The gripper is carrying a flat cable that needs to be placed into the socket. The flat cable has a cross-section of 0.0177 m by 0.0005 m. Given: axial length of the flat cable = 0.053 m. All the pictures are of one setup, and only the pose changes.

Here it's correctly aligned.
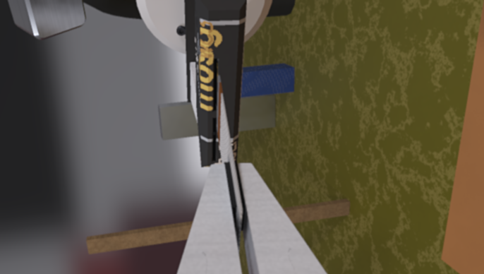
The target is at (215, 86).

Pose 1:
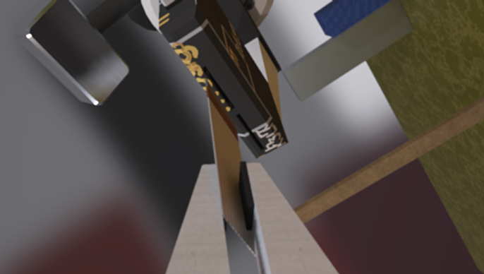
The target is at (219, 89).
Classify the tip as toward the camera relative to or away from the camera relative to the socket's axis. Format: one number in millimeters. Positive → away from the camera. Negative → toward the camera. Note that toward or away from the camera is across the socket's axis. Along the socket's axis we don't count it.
-2.1
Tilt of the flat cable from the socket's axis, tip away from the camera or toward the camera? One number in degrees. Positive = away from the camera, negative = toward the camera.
1
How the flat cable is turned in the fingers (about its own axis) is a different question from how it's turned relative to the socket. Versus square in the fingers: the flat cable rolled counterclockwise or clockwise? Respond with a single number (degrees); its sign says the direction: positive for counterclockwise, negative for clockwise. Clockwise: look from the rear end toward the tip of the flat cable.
30
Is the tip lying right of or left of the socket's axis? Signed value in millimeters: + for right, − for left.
-0.3
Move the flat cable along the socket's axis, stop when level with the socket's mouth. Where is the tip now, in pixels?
(217, 83)

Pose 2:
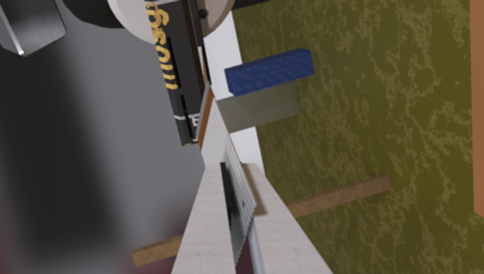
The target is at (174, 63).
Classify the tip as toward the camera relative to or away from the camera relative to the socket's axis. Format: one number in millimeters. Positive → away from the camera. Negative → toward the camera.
5.5
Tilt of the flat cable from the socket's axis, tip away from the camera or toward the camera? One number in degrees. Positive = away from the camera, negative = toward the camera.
1
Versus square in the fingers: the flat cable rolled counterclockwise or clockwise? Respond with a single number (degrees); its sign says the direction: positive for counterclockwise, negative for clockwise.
-11
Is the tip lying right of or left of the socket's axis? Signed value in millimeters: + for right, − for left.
6.5
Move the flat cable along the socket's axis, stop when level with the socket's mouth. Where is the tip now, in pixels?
(196, 76)
